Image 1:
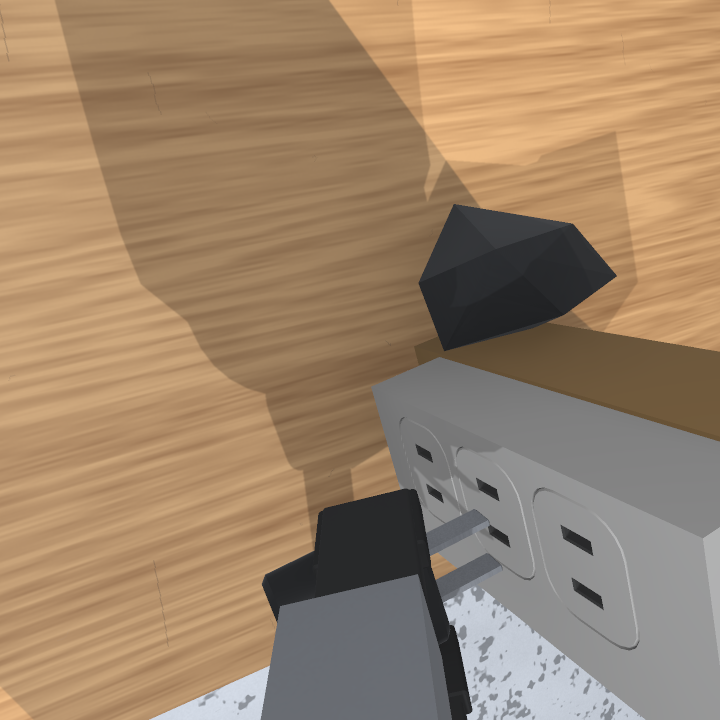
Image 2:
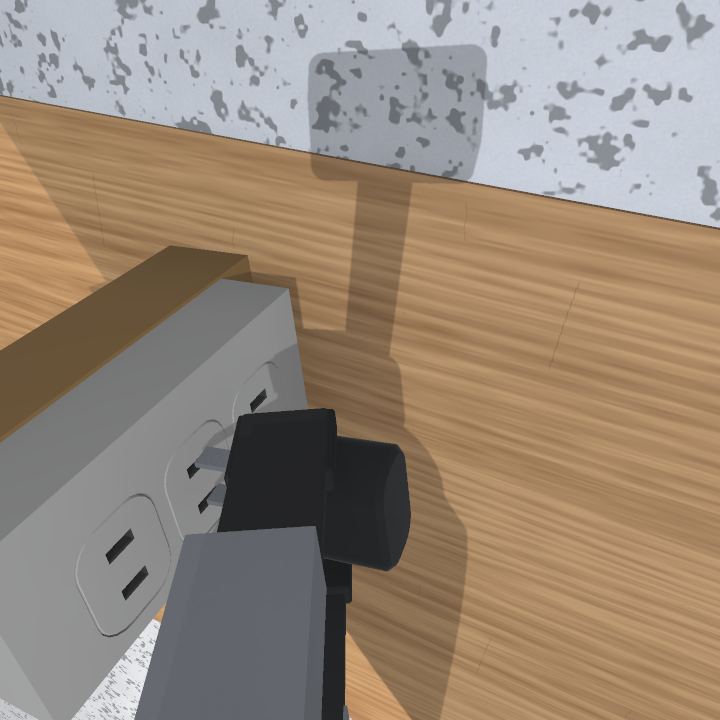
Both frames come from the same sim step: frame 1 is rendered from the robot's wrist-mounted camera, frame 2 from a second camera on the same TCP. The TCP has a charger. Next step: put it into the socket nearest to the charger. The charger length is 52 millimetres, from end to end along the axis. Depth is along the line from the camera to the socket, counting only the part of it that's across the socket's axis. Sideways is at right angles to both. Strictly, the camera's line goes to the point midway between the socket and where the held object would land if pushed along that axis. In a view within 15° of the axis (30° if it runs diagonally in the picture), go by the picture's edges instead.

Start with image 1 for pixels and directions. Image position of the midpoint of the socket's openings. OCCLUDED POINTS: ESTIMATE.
(493, 512)

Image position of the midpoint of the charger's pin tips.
(489, 538)

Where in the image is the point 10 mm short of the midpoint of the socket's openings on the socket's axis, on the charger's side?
(458, 531)

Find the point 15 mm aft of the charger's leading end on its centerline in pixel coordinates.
(434, 567)

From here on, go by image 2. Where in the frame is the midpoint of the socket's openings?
(203, 482)

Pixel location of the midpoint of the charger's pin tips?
(206, 475)

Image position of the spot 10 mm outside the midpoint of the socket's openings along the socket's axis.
(234, 491)

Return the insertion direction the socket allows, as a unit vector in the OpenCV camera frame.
[-0.90, -0.17, 0.40]

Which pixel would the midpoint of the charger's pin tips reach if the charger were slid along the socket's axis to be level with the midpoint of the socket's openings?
(195, 472)

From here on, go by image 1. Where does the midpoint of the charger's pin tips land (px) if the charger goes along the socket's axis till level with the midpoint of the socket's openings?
(501, 532)

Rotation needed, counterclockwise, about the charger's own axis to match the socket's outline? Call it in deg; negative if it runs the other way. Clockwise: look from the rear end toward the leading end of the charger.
0

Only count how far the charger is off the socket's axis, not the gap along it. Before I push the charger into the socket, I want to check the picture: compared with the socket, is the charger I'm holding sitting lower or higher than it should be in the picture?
lower

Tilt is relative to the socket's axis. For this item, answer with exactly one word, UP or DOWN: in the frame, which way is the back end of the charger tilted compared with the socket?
UP

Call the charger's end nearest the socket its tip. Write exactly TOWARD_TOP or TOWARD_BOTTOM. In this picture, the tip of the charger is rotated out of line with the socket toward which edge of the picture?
TOWARD_BOTTOM

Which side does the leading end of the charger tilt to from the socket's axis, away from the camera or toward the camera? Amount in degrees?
Toward, 6°

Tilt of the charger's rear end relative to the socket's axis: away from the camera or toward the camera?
Away
